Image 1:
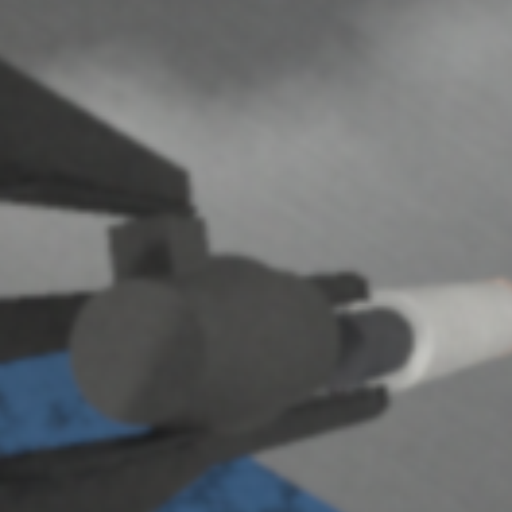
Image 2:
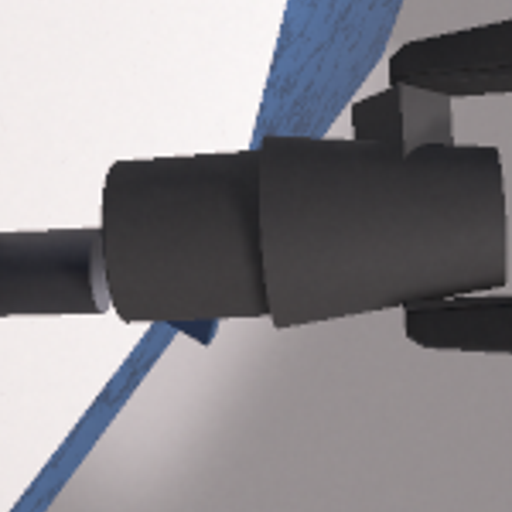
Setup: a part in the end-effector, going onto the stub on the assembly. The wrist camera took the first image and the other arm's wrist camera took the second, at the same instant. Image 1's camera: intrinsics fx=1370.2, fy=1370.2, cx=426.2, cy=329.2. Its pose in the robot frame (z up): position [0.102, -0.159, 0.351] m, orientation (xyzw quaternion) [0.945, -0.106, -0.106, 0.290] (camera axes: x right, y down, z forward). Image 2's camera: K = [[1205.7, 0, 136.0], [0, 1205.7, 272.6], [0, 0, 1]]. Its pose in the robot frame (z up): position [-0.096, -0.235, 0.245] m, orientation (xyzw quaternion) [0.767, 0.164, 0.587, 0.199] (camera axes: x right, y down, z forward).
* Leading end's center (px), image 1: [272, 339]
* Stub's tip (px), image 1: [330, 352]
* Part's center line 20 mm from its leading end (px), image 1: [215, 344]
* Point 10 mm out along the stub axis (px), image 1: [304, 357]
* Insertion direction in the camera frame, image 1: [0.26, -0.05, 0.96]
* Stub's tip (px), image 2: [102, 270]
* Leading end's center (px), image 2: [120, 242]
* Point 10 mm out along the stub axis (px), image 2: [184, 266]
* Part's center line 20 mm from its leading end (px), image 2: [297, 230]
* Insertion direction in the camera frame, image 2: [-0.97, 0.04, 0.26]
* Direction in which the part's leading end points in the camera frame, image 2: [-0.98, 0.06, 0.21]
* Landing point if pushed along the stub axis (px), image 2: [86, 244]
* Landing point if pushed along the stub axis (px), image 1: [283, 337]
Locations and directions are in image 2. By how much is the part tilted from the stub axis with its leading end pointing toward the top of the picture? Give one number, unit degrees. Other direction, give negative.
-1
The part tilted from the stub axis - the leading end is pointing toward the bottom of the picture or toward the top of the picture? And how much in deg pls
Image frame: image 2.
Down, 1 degree
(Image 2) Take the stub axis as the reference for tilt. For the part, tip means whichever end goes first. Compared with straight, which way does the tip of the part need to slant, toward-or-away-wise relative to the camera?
Away from the camera
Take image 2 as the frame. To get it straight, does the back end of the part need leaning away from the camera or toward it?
Toward the camera
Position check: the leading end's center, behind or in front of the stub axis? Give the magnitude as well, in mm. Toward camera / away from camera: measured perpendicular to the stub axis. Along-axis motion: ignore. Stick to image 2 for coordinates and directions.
In front, 6.1 mm
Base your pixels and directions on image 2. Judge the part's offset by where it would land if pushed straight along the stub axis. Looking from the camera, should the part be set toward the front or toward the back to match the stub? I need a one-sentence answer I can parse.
It should be set toward the back.
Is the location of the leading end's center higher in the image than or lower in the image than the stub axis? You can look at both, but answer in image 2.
Higher
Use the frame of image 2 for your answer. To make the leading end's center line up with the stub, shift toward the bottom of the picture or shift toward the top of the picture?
Down
